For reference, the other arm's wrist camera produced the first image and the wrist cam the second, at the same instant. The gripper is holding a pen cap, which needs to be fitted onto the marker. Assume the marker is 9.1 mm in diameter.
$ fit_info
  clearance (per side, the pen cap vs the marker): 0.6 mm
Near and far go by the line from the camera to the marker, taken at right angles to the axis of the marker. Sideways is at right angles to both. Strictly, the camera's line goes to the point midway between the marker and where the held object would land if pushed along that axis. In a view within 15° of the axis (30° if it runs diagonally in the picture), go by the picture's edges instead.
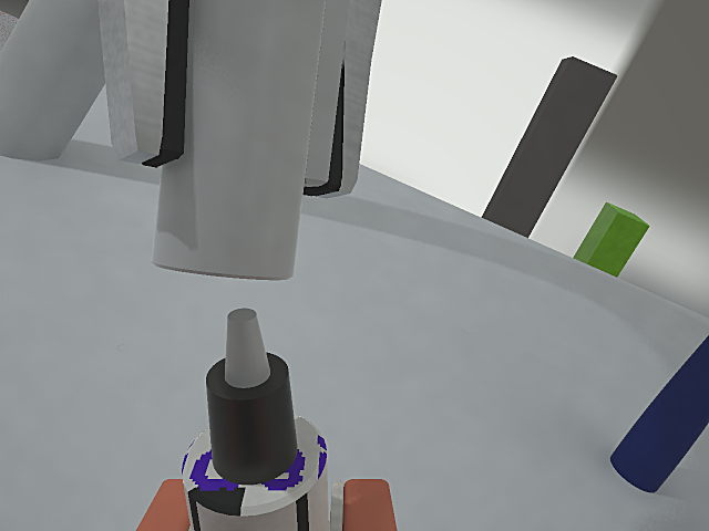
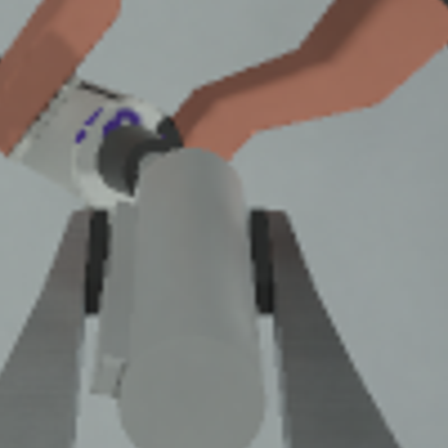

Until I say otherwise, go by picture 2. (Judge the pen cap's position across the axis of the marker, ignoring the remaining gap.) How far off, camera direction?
1 mm too far from the camera.

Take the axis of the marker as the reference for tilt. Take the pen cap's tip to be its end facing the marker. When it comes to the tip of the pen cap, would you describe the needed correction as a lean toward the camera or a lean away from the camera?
Toward

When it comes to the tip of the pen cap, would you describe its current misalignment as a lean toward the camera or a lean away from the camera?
Away

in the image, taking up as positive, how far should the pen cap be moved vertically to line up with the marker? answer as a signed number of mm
+1 mm

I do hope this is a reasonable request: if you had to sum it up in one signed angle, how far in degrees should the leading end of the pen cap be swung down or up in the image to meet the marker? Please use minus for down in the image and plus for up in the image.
-20°

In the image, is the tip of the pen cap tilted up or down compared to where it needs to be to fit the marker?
up

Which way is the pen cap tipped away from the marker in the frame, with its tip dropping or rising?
rising
